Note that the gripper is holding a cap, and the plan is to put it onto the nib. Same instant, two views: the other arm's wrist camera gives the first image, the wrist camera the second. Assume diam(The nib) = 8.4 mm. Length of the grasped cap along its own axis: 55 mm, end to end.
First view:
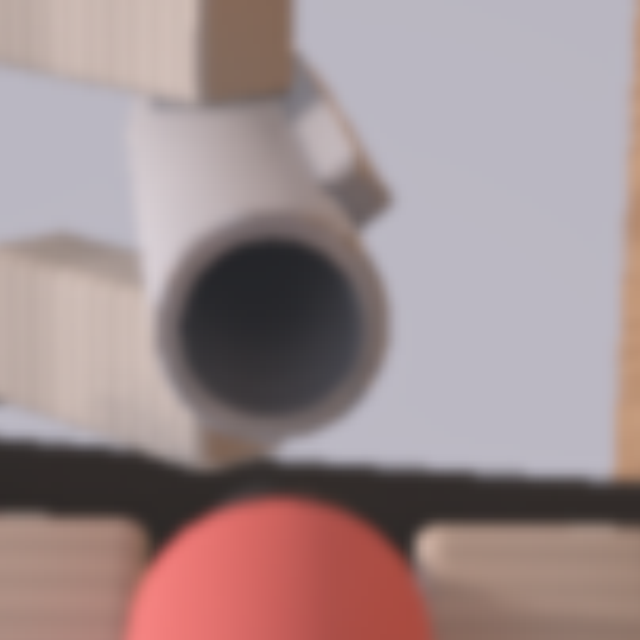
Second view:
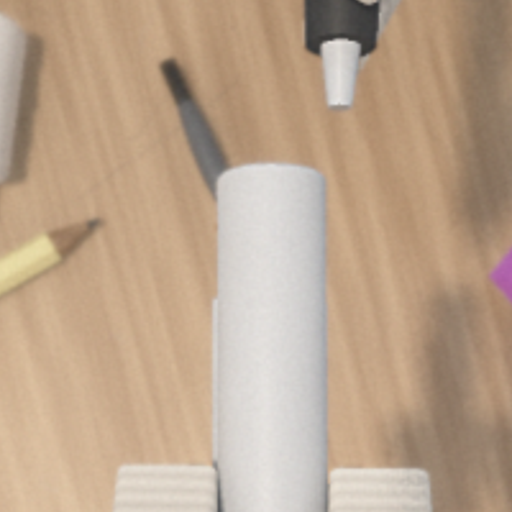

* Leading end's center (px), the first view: [271, 328]
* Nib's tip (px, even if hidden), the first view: [282, 518]
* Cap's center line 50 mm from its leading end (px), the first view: [217, 149]
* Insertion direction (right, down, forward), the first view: [0.00, 0.34, -0.94]
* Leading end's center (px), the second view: [271, 179]
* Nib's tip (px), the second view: [339, 107]
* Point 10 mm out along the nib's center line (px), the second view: [337, 205]
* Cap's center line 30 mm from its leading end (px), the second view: [272, 467]
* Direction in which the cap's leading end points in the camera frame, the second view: [0.00, -1.00, 0.01]
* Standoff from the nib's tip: 7.6 mm
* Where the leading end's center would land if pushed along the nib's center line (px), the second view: [272, 104]
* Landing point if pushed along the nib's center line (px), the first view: [270, 370]
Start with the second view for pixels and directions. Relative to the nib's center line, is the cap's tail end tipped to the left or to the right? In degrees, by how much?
Right, 1°
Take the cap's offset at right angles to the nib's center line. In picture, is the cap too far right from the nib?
No
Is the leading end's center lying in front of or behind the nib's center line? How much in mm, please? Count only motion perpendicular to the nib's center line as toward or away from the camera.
In front, 0.8 mm
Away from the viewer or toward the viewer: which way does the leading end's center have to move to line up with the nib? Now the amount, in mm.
Away, 0.8 mm
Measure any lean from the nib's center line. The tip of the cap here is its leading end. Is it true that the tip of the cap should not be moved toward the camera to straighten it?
No
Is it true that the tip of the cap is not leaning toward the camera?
Yes
